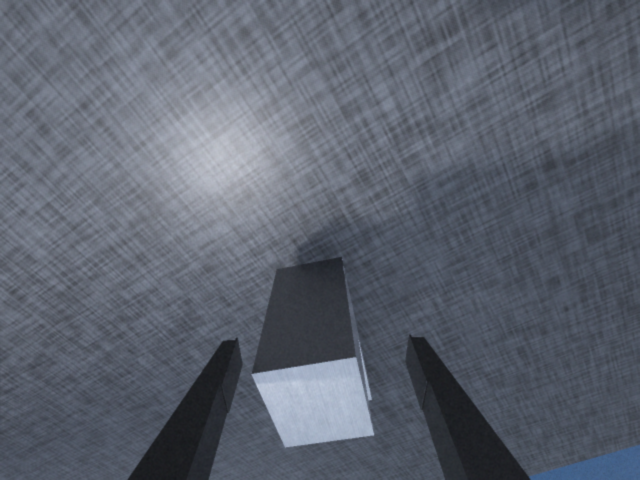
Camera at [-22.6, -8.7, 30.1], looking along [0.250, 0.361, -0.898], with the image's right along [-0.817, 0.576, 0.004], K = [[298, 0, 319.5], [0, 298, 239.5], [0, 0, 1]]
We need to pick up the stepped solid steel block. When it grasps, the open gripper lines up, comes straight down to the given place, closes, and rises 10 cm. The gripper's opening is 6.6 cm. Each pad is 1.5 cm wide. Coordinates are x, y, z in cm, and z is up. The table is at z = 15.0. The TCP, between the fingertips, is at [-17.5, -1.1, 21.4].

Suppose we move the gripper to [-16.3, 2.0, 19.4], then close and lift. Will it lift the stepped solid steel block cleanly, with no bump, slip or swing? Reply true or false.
true

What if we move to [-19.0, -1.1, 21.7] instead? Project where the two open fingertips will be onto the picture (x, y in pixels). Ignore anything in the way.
[267, 341] and [445, 338]

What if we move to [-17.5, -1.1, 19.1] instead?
[251, 313] and [394, 311]

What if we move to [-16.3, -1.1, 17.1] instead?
[240, 300] and [364, 297]

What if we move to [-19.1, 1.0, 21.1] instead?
[304, 361] and [463, 358]

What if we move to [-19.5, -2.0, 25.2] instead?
[240, 415] and [502, 411]

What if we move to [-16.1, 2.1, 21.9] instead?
[263, 420] and [416, 417]

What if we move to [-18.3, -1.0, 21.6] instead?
[254, 349] and [426, 346]
